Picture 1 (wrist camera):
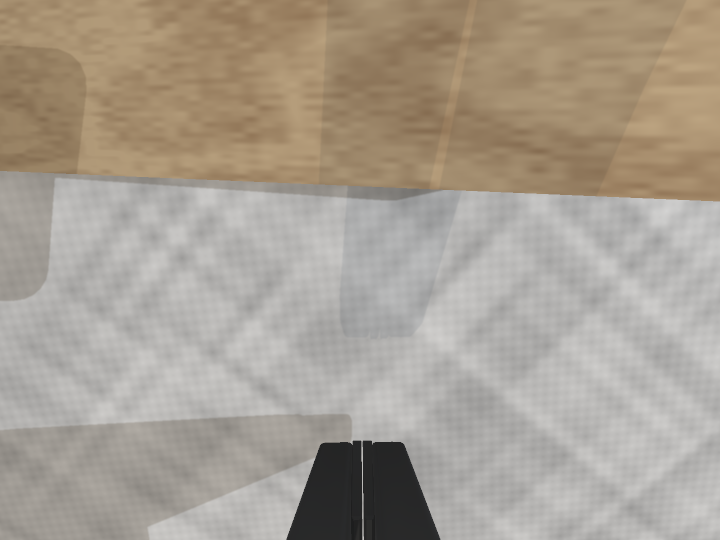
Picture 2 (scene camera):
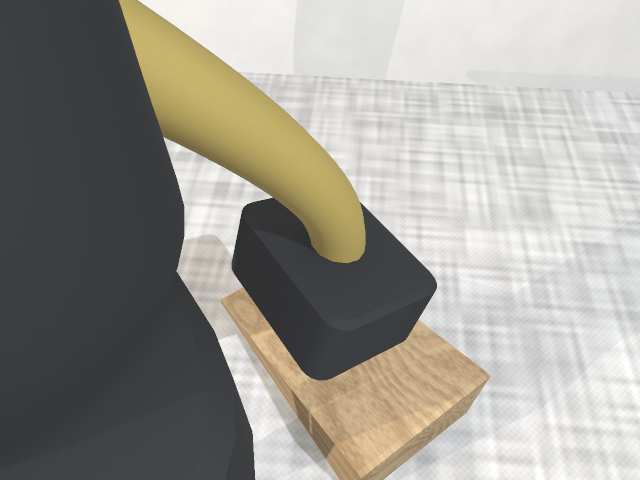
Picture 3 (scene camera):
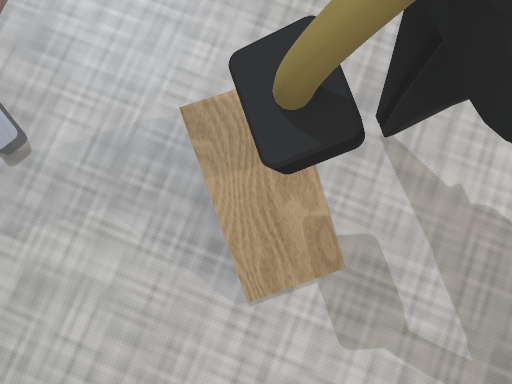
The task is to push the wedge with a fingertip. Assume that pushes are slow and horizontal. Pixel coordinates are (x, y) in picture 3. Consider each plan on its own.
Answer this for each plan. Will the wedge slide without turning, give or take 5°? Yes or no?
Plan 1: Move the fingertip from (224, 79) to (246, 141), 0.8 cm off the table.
Yes
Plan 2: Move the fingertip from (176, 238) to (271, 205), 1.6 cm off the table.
No
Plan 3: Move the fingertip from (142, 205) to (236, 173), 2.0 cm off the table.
Yes
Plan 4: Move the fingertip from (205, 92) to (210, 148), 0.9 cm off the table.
No
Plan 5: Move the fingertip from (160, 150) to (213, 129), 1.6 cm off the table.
No
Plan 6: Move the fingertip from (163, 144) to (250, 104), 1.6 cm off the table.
No
